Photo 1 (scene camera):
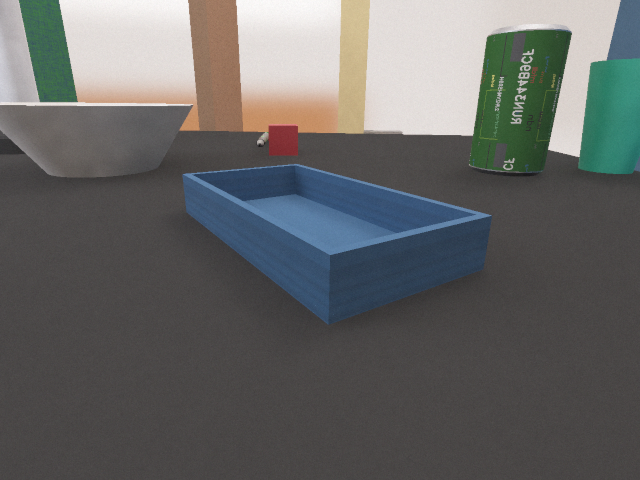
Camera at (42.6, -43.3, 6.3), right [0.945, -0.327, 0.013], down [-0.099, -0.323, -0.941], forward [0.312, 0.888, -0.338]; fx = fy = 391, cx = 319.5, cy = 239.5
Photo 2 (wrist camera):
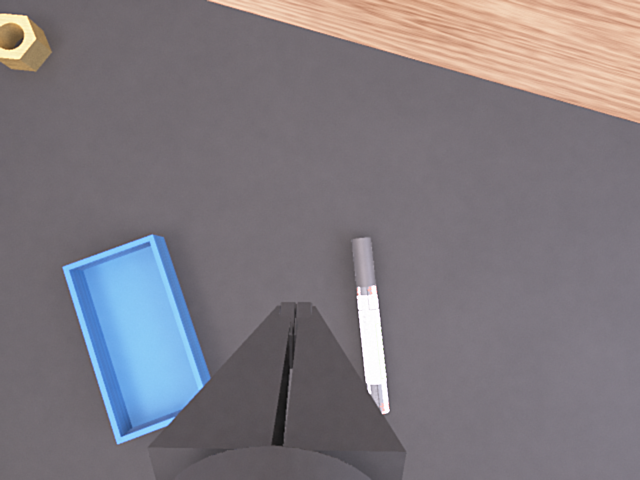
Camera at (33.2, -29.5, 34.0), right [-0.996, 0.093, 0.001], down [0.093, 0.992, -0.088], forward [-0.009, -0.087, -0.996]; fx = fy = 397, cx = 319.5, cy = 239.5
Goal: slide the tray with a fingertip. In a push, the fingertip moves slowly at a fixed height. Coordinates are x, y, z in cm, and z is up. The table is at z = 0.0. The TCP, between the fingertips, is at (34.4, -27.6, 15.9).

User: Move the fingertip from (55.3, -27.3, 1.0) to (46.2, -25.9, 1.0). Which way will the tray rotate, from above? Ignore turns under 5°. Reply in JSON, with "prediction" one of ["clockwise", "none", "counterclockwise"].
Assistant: {"prediction": "clockwise"}
